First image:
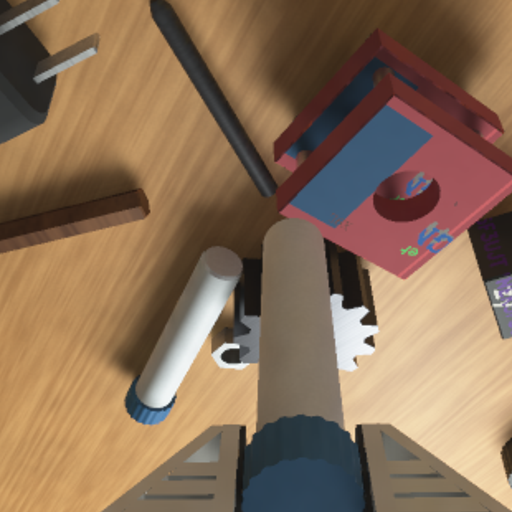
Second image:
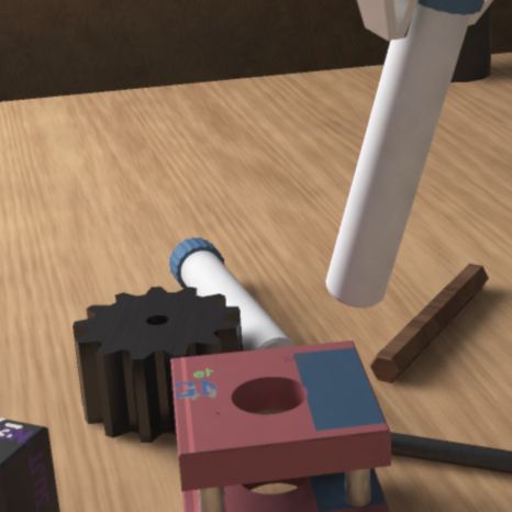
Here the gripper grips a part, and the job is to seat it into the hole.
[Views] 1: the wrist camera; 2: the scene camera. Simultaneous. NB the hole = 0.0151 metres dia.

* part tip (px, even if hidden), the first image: (293, 243)
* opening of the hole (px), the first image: (406, 197)
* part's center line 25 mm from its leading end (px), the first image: (295, 304)
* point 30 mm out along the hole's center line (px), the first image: (430, 297)
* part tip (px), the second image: (354, 291)
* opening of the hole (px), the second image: (269, 395)
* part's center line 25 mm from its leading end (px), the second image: (383, 191)
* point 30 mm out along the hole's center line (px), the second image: (261, 256)
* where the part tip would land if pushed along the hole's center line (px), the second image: (355, 348)
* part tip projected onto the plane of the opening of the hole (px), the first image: (290, 201)
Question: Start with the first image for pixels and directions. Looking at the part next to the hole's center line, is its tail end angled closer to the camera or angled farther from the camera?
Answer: closer
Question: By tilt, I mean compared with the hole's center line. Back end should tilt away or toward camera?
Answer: away
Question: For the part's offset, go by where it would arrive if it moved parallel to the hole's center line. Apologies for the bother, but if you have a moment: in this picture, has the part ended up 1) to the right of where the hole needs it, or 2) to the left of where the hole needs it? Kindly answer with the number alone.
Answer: 2
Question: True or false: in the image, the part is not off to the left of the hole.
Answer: False
